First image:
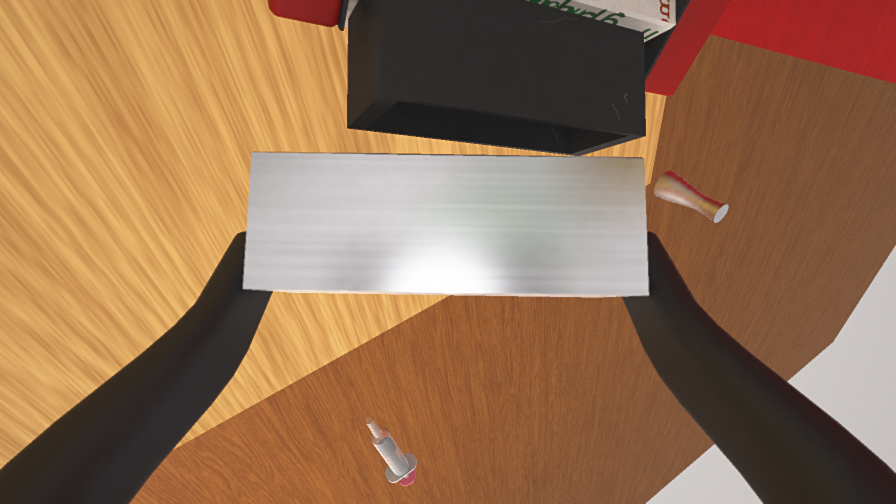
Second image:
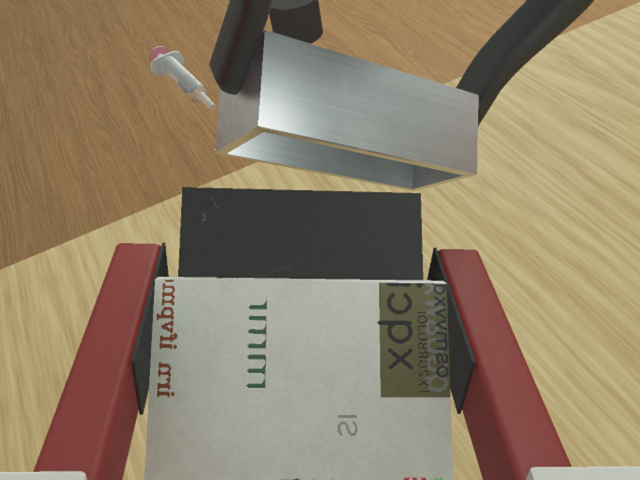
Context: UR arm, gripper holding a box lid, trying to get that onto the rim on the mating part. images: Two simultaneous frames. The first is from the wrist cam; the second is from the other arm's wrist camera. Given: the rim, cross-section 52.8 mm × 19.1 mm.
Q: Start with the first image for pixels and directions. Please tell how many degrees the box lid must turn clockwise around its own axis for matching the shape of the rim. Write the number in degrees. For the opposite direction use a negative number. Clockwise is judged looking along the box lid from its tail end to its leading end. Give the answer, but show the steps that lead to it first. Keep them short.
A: Across its leading end, its midline runs from (279, 172) to (616, 177)
Matched to the rim, that would run from (270, 150) to (580, 192)
So it's rolled about 25° counterclockwise
=> 25
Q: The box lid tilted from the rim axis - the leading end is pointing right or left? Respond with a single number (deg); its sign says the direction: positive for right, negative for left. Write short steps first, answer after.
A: Leading end at (447, 174)
20 mm back along its center line: (445, 290)
If it were straight, that would be at (447, 290)
The difference has a component of 1.3 px left
At about 5.88 px/mm, that's 1.3 / 5.88 = 0.2 mm
Its tail end leans asin(0.2 / 20) = 1° that way, so its leading end points right
=> 1
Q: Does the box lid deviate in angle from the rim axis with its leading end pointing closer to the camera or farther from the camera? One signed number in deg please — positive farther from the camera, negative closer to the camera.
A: 4
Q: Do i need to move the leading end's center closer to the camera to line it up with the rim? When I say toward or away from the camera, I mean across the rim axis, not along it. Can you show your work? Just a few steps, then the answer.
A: The first image: leading end at (447, 174), rim at (500, 132)
The second image: leading end at (349, 164), rim at (301, 200)
Let g be the gap along the axis, d the offset away from the first image's camera, and s the offset to the right in the first image
s ≈ -9.5 mm
In the first image it looks 6.9 mm out along the axis: 0.97 g + 0.26 d + 0.01 s = 6.9
In the second image it looks 11.3 mm across the axis (right is positive): -0.52 d - 0.85 s = 11.3
Solving: g = 8.9 mm, d = -6.2 mm
=> No
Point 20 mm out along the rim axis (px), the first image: (501, 240)
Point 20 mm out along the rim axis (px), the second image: (302, 120)
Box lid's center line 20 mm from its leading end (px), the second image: (352, 85)
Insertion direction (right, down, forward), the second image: [0.00, 0.98, -0.19]
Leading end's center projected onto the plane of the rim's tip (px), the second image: (349, 201)
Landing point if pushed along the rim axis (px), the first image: (447, 123)
